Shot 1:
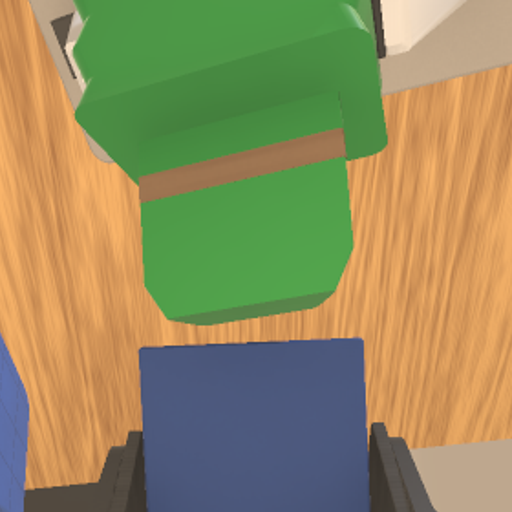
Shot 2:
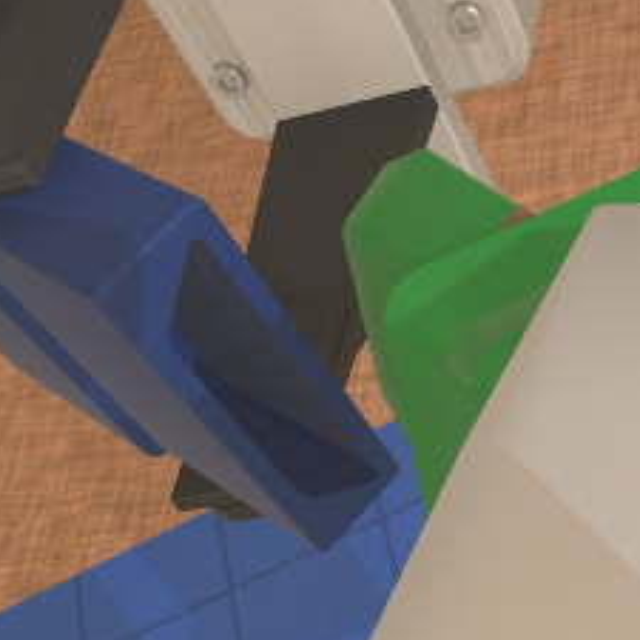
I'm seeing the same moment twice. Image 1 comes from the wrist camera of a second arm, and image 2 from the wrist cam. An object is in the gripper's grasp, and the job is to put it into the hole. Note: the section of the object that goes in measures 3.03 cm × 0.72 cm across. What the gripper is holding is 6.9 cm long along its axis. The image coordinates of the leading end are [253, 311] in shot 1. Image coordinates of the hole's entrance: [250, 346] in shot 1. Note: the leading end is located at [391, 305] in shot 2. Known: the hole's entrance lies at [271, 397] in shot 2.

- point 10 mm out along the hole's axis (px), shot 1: [248, 284]
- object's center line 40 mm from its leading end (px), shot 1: [235, 51]
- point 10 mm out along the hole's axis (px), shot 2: [343, 438]
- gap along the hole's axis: 3 mm
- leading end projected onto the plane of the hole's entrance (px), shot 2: [366, 294]
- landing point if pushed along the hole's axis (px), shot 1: [254, 335]

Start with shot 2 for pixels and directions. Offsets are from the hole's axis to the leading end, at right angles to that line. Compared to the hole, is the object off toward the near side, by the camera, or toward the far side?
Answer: Toward the far side, 4 mm.

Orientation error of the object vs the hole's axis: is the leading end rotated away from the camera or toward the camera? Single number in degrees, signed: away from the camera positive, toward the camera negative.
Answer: 2.3

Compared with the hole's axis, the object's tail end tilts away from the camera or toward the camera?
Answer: toward

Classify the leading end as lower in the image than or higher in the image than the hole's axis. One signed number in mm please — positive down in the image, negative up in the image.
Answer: -12

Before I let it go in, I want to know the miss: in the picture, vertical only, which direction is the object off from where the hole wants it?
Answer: Up

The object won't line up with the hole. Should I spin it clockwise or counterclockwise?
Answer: Spin it 17.6° counterclockwise.

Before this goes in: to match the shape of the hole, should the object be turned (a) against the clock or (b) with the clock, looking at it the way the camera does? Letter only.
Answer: a

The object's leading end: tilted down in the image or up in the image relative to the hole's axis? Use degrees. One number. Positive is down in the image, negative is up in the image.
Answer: -8.5
